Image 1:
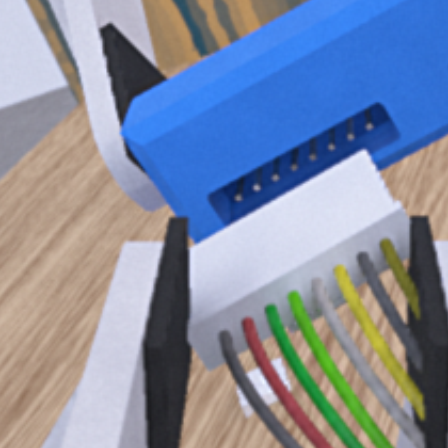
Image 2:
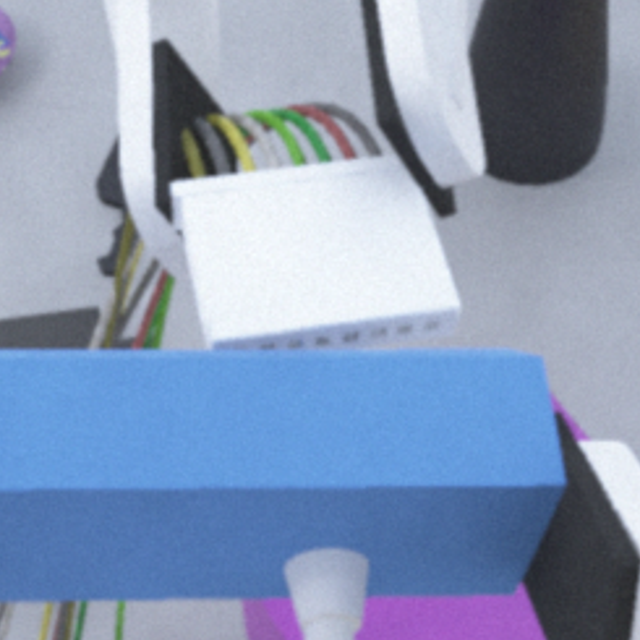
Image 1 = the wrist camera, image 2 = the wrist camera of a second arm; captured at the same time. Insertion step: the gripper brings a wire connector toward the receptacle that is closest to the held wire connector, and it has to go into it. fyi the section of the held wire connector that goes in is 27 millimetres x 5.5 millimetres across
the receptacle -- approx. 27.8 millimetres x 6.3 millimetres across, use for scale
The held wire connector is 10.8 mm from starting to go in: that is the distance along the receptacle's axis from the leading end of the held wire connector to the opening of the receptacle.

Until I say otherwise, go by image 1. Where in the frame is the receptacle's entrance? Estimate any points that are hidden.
(303, 166)
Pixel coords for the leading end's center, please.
(283, 216)
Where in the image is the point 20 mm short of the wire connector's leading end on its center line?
(303, 282)
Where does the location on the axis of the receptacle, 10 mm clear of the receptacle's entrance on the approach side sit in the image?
(302, 197)
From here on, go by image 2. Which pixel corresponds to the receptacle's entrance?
(314, 423)
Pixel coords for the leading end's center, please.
(336, 339)
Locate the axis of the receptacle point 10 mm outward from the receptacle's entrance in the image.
(307, 341)
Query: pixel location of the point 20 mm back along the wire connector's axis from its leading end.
(297, 196)
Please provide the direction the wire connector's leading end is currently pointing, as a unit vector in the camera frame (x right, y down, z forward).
[0.18, 0.78, -0.60]
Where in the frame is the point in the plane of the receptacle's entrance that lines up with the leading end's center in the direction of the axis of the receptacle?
(345, 427)
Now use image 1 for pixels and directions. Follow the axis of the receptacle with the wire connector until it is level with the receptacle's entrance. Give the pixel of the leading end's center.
(286, 182)
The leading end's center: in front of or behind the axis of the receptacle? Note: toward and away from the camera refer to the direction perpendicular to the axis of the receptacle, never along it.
behind
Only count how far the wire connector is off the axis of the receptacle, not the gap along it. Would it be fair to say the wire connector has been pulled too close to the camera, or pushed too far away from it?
pushed
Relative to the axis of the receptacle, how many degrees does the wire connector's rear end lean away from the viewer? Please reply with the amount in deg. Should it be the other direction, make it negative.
-3
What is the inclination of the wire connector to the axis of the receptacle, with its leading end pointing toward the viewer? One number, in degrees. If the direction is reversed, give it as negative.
-3
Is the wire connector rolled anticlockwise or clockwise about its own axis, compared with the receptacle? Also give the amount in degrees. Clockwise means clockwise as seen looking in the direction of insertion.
clockwise, 2°
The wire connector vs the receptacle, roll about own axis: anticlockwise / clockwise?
clockwise
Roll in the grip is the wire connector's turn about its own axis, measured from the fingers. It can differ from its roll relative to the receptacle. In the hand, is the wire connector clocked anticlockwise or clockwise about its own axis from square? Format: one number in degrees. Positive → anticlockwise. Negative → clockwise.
29
